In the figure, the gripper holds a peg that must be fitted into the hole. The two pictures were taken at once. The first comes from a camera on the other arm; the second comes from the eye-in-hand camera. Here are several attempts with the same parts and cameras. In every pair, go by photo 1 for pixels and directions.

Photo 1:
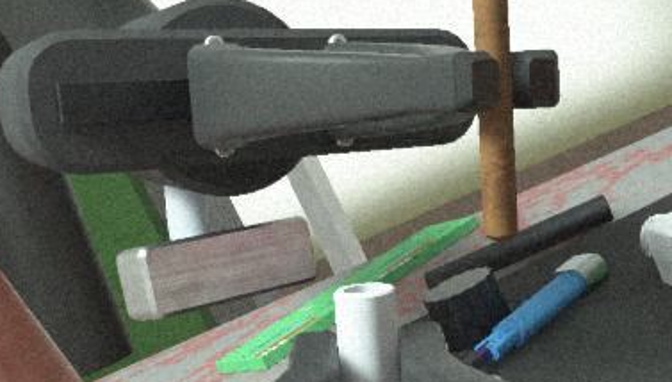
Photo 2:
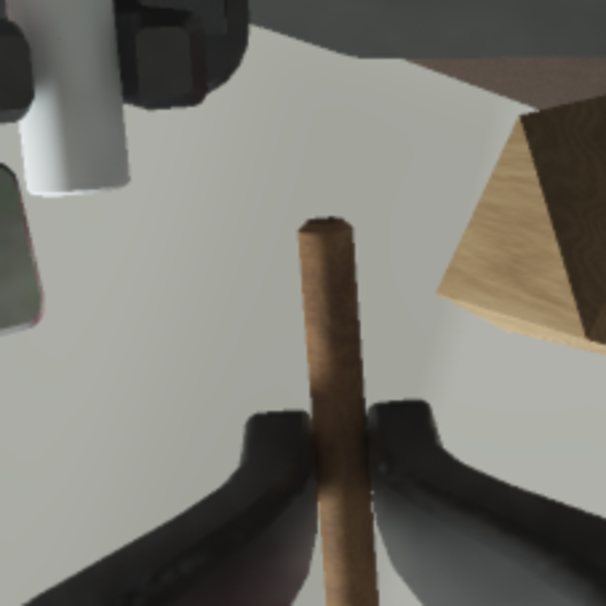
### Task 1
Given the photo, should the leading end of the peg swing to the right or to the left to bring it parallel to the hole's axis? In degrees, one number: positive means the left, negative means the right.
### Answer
0.0

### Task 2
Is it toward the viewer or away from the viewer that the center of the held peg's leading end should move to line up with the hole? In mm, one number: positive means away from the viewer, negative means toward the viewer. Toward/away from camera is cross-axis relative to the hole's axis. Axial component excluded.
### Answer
-7.9

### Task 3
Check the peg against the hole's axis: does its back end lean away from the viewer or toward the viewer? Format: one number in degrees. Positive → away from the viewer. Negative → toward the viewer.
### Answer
0.0

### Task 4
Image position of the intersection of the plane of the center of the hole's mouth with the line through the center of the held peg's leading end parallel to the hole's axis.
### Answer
(502, 271)

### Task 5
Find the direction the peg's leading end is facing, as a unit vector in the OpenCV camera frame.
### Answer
[0.05, 0.99, 0.16]

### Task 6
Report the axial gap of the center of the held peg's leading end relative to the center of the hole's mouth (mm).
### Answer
5.9 mm

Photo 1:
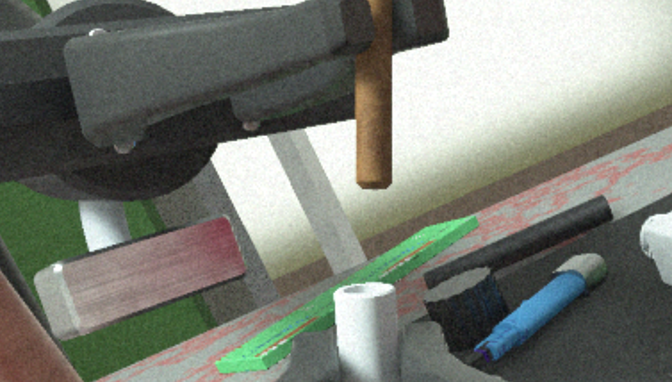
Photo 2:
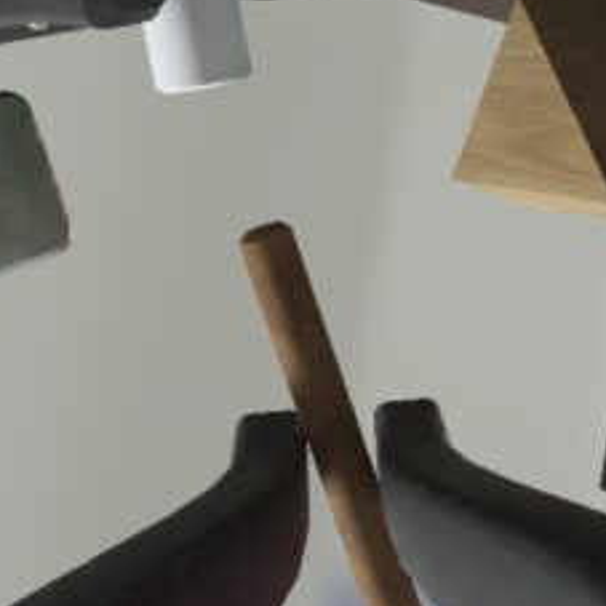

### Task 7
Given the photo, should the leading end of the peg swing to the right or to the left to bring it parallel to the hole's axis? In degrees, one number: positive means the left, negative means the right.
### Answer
-4.1

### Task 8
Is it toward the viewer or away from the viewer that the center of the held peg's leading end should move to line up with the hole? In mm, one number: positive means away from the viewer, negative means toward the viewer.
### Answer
-1.4

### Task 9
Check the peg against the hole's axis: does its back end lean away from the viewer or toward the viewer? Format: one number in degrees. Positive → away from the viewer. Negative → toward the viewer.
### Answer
10.4

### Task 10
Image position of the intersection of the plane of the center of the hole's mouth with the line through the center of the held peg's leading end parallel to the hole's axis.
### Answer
(380, 286)

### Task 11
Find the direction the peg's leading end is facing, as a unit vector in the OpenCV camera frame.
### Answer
[0.00, 1.00, -0.03]

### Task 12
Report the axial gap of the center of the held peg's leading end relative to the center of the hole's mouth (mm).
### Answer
16.9 mm

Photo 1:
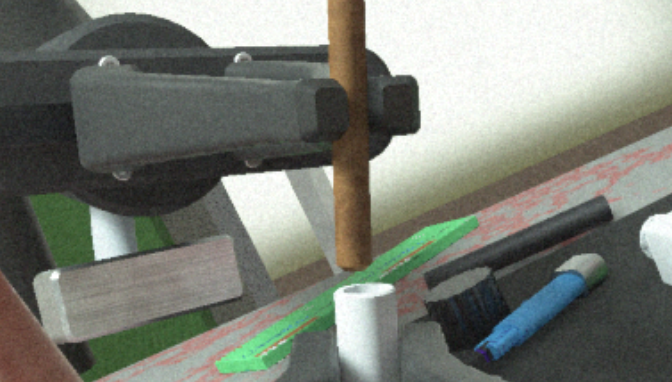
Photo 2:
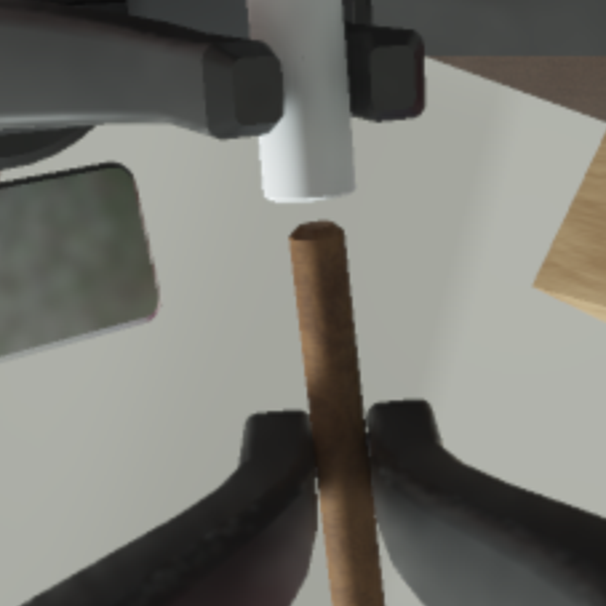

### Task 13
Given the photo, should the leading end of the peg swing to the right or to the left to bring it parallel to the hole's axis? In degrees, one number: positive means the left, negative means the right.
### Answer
-2.4

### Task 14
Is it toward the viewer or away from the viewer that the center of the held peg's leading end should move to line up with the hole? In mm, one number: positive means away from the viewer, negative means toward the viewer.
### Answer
-4.1

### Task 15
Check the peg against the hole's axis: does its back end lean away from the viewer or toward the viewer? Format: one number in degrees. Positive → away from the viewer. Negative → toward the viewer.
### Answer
-0.9

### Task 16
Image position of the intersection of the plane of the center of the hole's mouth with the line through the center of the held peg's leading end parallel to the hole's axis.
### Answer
(355, 284)

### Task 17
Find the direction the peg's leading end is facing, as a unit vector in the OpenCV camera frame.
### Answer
[0.00, 0.99, 0.17]

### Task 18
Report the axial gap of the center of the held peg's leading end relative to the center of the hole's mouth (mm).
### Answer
2.8 mm

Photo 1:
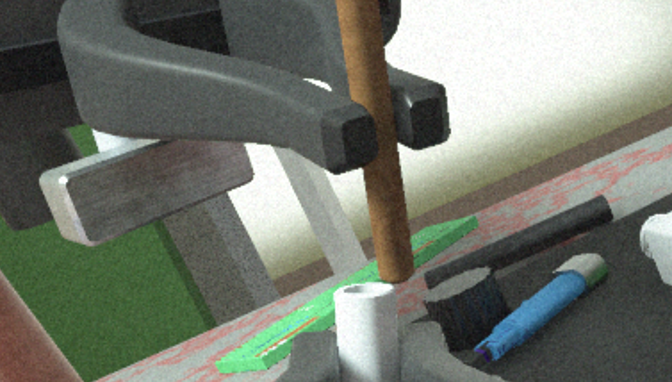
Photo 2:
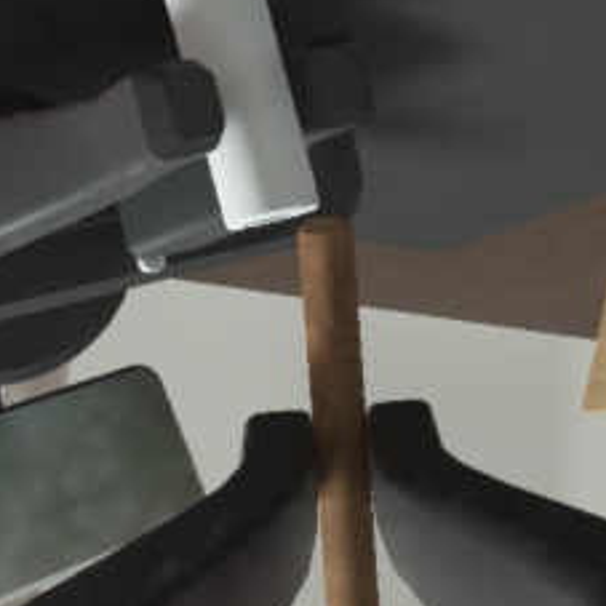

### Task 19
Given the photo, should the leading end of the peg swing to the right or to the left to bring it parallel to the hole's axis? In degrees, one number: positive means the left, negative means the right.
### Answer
4.4

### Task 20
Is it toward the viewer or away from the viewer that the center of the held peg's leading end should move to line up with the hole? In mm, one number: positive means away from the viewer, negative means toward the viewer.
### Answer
-0.1

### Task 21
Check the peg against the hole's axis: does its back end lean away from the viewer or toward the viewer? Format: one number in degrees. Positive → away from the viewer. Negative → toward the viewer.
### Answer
-15.6

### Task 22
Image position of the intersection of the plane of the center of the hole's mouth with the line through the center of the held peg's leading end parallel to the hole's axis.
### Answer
(398, 286)

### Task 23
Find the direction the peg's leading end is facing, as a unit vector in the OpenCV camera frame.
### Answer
[0.08, 0.90, 0.43]

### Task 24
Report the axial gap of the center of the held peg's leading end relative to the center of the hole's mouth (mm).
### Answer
1.4 mm

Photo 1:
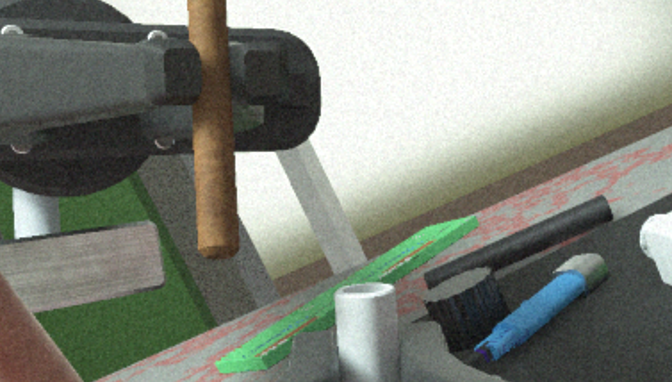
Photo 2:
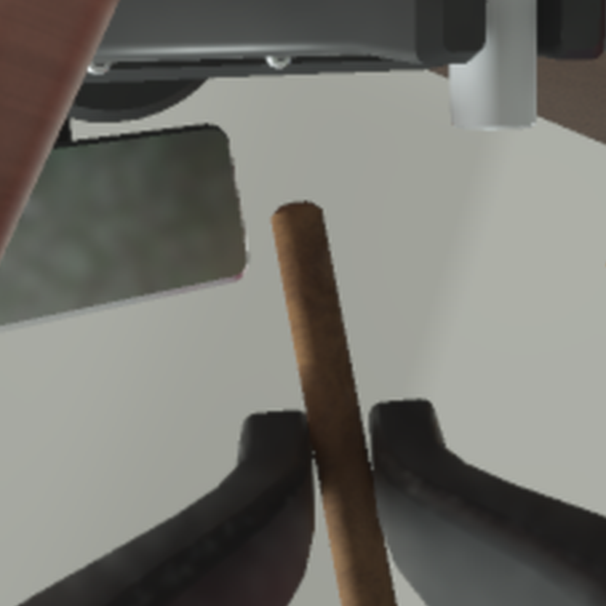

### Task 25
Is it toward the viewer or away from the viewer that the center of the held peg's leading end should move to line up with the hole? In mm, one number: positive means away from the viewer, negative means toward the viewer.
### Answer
8.1

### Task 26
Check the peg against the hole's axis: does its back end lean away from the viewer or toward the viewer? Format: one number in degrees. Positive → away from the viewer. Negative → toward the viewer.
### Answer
22.6

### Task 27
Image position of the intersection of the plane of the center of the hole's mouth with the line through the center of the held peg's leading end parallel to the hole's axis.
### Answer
(225, 312)

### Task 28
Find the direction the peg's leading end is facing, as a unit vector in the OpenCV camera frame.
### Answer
[0.12, 0.97, -0.22]

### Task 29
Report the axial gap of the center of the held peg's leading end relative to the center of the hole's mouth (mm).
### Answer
9.0 mm
